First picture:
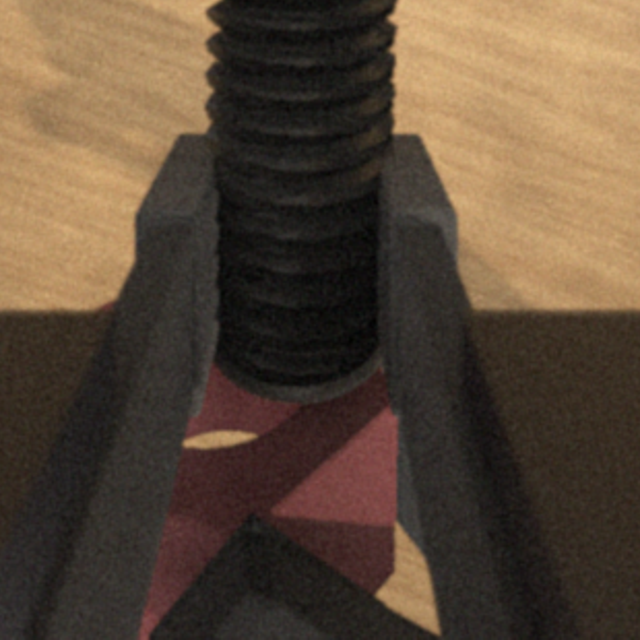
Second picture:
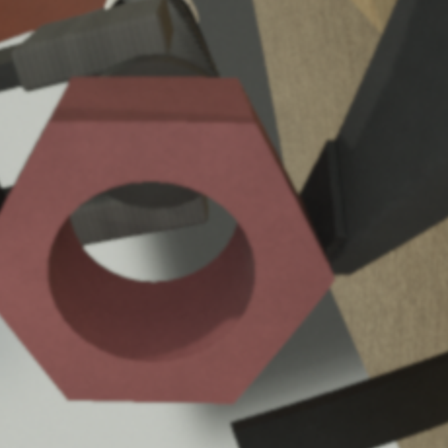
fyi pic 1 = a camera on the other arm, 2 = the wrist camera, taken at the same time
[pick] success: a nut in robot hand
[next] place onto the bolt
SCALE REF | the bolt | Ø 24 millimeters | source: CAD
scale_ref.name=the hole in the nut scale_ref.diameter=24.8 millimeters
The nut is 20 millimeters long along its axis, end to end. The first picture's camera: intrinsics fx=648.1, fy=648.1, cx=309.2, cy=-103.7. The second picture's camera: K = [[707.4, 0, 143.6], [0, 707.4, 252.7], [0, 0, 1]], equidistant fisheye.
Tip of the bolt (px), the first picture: x=297, y=331
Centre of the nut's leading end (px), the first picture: x=218, y=358
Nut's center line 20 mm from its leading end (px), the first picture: x=217, y=513
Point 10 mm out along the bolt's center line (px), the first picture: x=296, y=405
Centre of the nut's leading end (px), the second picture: x=153, y=206
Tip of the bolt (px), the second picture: x=155, y=136
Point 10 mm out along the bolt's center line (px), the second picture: x=156, y=162
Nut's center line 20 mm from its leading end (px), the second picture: x=151, y=276
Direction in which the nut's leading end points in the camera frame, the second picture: [0.03, -0.47, 0.88]
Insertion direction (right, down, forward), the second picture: [0.00, -0.47, 0.88]
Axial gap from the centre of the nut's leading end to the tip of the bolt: 0.2 cm
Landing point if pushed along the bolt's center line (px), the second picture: x=153, y=201
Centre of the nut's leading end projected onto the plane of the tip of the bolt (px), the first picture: x=218, y=345
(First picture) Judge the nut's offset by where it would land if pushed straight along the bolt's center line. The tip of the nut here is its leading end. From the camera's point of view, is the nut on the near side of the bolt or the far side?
The near side.
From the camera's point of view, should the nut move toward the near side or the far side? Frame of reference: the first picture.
Toward the far side.
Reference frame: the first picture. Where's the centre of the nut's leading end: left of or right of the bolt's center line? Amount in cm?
Left, 1.0 cm
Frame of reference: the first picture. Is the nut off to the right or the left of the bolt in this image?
The left
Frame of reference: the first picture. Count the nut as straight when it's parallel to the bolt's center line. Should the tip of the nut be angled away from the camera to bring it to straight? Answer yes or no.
no
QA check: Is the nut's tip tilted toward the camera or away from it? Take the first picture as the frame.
The tip is tilted 2° away from the camera.
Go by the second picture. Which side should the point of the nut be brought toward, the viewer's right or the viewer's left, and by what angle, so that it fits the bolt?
The viewer's left, 2°
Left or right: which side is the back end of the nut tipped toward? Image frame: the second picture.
Left
